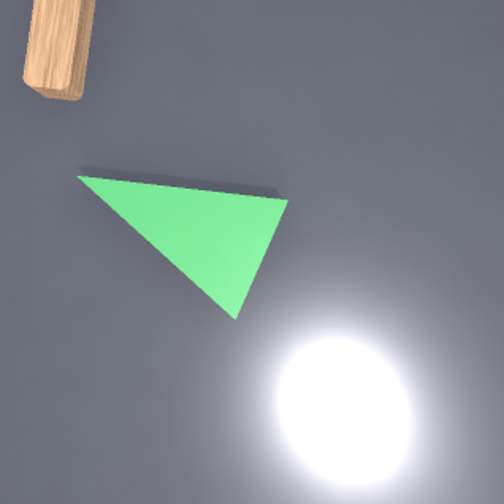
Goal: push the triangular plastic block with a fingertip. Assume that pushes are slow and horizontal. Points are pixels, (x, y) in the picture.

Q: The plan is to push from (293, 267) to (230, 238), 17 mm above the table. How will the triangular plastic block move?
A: It slides along with almost no turn.
